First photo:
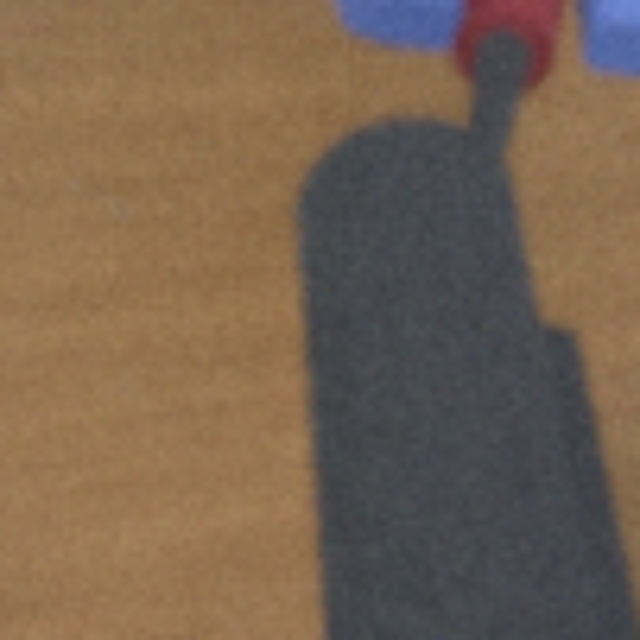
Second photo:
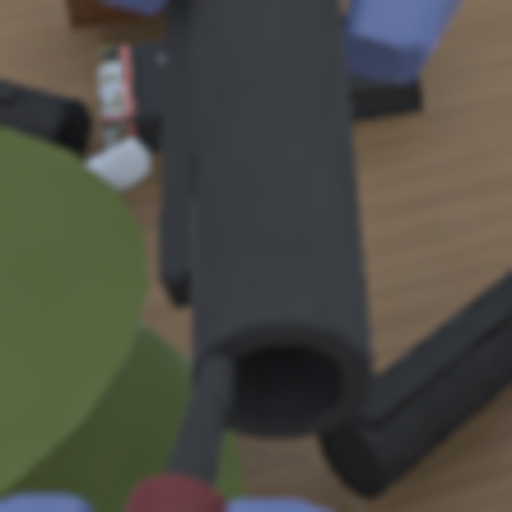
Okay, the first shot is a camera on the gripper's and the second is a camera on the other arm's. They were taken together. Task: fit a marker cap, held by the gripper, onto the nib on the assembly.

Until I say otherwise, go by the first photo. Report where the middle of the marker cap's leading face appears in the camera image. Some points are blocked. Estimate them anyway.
(405, 203)

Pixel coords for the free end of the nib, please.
(484, 164)

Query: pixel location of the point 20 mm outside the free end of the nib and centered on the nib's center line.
(441, 409)

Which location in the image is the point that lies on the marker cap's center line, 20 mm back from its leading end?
(437, 446)

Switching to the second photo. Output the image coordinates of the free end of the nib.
(219, 366)

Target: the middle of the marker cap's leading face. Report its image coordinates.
(283, 385)

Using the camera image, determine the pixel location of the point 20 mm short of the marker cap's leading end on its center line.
(274, 165)

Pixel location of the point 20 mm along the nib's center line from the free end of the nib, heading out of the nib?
(273, 158)

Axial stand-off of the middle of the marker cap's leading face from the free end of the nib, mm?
1.4 mm

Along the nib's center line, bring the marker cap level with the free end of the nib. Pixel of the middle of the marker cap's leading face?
(279, 401)

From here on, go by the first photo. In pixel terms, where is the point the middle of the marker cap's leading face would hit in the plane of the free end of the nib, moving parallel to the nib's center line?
(408, 188)

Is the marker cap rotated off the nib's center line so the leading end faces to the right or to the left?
left

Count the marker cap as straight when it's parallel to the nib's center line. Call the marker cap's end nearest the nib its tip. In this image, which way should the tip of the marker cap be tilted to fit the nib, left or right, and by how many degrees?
Right, 11.9 degrees

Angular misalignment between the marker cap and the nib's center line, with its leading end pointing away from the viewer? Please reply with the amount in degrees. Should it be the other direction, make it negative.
3.3

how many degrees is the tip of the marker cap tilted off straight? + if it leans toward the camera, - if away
-3.3°

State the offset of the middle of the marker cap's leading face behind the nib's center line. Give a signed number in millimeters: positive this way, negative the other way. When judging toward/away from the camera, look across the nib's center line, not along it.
2.7

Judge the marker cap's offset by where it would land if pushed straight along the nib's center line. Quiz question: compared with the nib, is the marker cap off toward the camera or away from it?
Away from it
